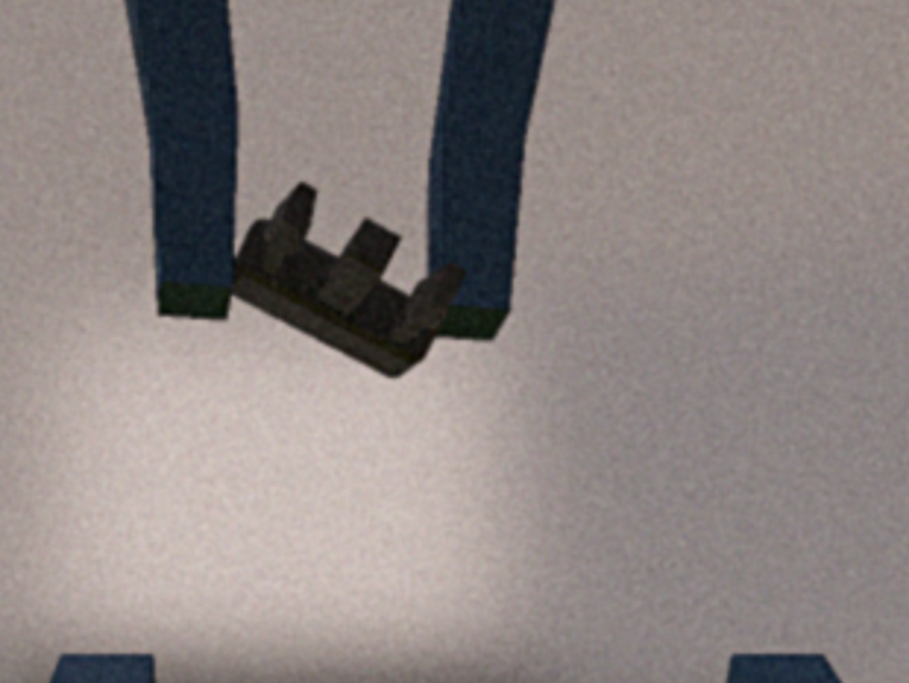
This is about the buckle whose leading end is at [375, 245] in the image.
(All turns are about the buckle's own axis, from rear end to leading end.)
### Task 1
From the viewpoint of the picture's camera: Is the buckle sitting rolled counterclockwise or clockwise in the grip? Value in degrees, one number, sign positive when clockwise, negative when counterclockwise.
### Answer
23
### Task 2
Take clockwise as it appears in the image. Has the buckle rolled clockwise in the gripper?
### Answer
Yes
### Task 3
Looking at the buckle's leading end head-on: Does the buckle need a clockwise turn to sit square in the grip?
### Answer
No
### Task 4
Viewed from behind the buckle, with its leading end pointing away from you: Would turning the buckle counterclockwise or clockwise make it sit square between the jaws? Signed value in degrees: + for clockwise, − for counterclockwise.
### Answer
23
